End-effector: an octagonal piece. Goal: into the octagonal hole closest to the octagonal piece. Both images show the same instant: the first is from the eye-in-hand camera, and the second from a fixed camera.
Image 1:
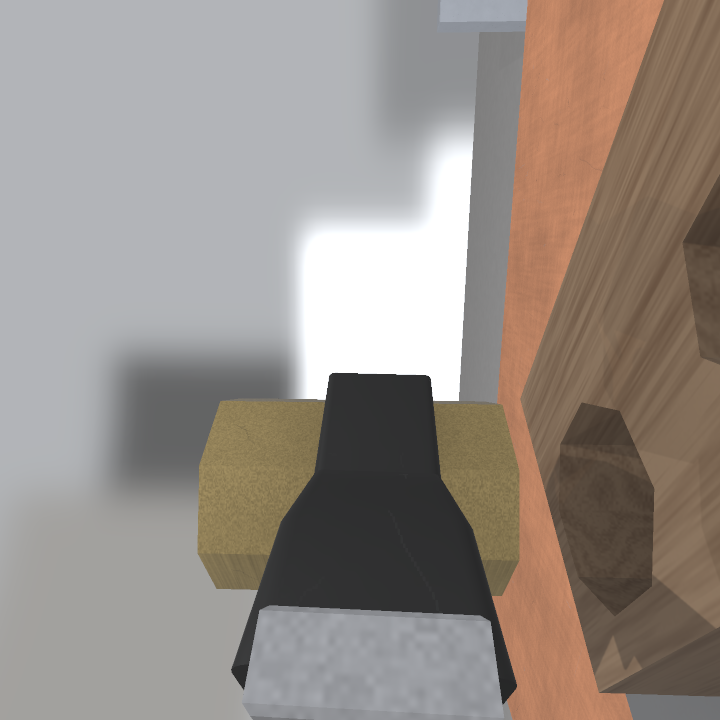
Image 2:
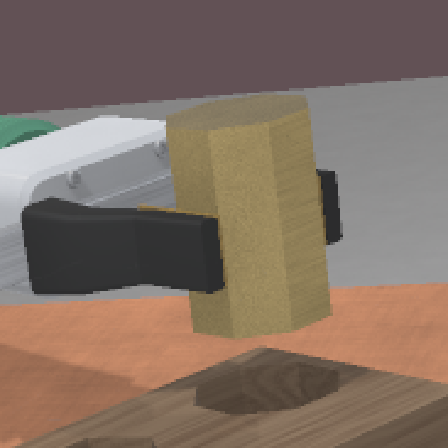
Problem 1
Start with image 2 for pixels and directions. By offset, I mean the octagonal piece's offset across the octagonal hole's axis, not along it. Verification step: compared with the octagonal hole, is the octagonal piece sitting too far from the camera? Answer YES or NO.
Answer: NO
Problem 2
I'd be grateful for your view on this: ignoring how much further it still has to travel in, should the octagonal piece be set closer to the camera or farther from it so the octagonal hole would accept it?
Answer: farther
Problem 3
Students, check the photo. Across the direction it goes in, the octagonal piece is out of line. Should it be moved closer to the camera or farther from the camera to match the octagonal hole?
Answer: Farther
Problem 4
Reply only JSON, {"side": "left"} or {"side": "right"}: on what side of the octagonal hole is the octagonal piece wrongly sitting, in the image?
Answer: {"side": "right"}
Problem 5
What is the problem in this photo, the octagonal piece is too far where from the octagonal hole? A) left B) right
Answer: B
